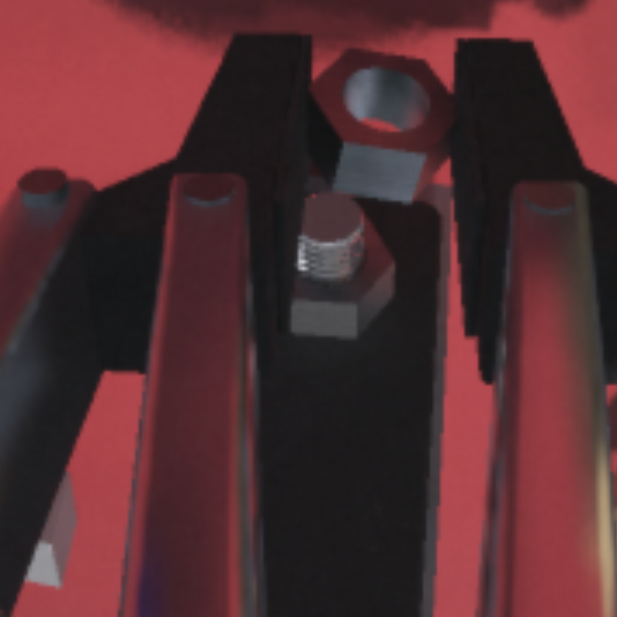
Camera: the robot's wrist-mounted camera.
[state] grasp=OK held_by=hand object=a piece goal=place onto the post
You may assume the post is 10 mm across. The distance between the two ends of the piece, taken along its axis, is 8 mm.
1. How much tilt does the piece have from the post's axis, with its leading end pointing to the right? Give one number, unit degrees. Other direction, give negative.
-10

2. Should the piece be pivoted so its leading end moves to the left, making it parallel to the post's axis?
no

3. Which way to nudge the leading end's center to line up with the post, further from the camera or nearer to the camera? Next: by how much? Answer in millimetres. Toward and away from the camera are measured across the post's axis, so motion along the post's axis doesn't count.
further, 5 mm

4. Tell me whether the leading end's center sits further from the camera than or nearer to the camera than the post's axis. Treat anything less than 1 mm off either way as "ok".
nearer

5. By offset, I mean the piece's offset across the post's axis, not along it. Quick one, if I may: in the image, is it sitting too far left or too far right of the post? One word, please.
right

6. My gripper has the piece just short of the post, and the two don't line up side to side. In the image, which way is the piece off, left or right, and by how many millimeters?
Right, 6 mm

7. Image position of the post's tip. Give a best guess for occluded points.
(327, 217)

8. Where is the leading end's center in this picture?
(372, 149)

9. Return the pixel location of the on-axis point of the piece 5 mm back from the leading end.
(380, 120)

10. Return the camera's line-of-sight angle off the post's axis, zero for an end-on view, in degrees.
41°

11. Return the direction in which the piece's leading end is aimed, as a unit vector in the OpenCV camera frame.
[-0.21, 0.72, 0.67]

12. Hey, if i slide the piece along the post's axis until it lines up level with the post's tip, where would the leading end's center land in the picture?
(371, 243)
